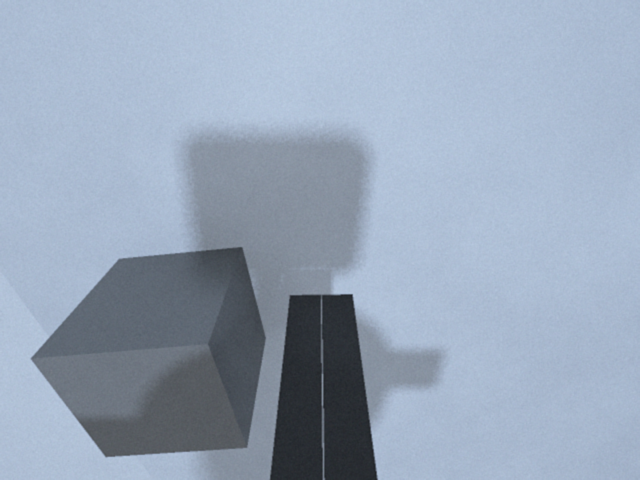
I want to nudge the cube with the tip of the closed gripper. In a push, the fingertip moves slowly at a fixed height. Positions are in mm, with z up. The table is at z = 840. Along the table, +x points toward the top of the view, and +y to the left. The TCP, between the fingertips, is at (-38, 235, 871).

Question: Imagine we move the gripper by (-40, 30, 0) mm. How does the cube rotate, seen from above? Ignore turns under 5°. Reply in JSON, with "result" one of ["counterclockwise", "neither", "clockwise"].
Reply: {"result": "clockwise"}
